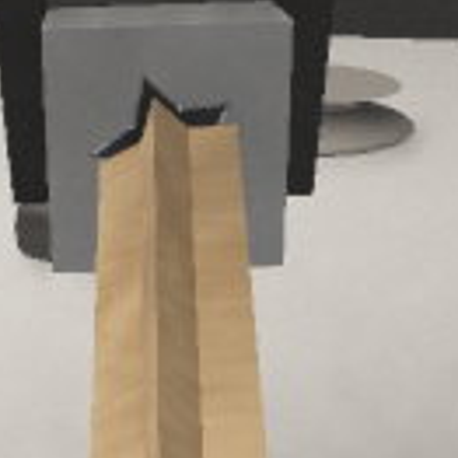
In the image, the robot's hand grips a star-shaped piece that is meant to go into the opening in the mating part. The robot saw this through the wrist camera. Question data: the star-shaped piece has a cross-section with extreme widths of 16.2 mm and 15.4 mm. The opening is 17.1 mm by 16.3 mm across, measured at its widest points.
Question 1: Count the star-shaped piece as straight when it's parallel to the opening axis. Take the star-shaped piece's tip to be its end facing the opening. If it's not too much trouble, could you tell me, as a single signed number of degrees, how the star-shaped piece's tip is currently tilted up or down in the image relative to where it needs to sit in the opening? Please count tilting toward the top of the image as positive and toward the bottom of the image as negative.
+19°
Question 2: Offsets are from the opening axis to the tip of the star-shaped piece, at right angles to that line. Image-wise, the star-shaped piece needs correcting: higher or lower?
Lower
